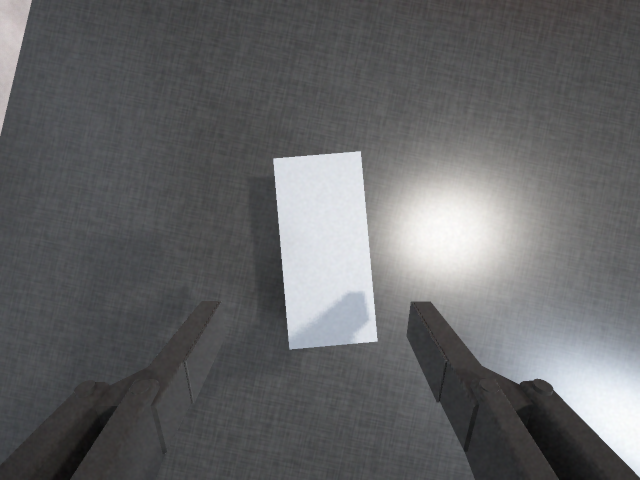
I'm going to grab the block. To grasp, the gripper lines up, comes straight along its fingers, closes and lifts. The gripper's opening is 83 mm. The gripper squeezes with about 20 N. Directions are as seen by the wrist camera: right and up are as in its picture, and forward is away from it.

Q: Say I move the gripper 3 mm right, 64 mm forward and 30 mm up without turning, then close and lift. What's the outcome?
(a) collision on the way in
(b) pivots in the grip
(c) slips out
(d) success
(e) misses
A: d

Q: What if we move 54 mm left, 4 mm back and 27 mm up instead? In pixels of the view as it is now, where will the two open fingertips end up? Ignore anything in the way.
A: (96, 259) and (288, 259)

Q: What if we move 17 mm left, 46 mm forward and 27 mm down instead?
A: (221, 343) and (357, 342)

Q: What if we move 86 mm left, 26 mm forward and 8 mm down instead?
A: (79, 319) and (234, 319)

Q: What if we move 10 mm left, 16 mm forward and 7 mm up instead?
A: (214, 296) and (378, 296)
